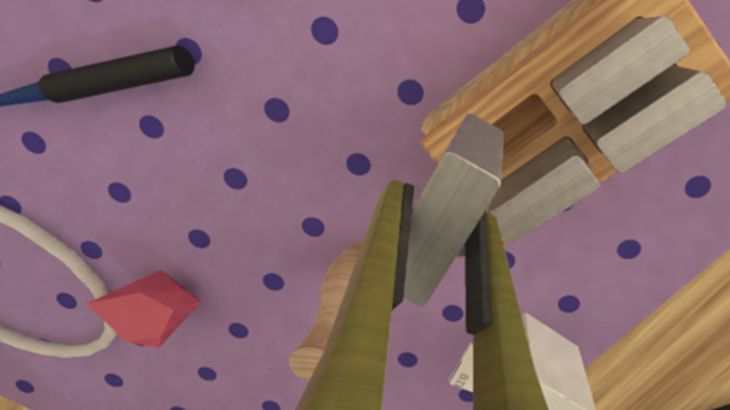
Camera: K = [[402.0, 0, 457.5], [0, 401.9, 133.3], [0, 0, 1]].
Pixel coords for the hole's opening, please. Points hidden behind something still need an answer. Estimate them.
[505, 137]

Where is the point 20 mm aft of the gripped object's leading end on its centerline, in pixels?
[448, 196]

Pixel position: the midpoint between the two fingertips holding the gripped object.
[440, 203]

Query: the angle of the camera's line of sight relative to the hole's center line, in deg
15°

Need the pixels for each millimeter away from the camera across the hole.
2.9

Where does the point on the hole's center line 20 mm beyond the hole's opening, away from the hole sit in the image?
[505, 154]

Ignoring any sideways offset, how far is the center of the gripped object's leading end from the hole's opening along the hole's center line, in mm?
Hard to tell from nearly end-on: probably 20 to 35 mm. A side view would settle it.

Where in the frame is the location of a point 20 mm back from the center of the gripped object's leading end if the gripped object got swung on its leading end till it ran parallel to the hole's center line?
[448, 197]

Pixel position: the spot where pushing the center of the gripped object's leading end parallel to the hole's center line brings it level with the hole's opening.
[466, 147]

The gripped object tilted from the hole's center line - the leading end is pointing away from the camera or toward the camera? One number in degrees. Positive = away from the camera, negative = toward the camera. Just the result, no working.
1

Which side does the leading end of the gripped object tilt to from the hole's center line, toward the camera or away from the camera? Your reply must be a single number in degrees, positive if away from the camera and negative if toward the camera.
1

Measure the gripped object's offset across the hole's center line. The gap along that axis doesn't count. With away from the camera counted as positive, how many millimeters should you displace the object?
-6 mm

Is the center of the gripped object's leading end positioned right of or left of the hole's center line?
Left

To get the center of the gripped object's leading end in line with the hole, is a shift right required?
Yes

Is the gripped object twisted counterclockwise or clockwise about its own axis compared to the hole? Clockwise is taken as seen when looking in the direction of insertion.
Counterclockwise

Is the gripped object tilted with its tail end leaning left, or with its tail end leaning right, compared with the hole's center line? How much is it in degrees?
0°

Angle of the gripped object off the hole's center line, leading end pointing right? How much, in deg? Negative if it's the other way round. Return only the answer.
0
